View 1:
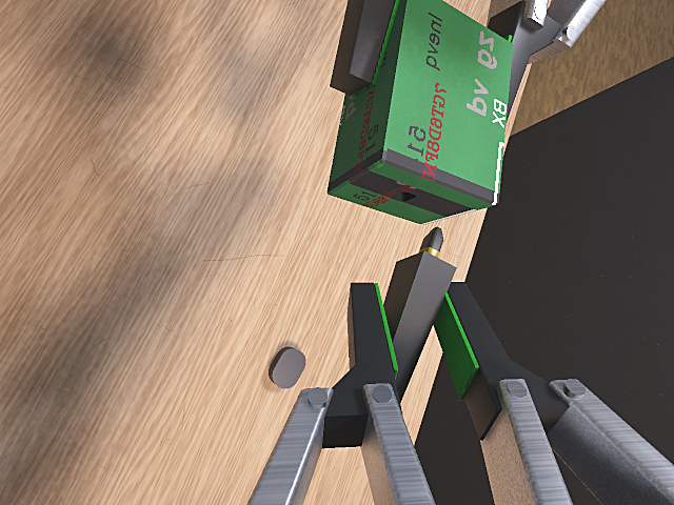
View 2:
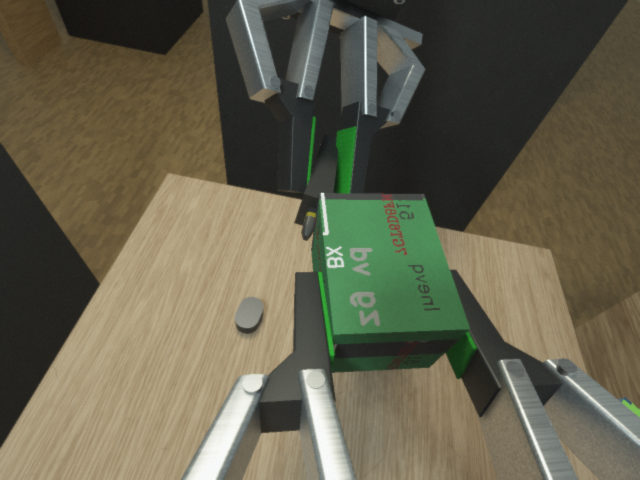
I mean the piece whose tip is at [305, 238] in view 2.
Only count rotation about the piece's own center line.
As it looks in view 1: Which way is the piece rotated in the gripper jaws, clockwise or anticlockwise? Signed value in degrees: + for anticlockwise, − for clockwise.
-11.5
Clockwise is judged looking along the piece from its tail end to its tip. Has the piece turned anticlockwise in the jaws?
No
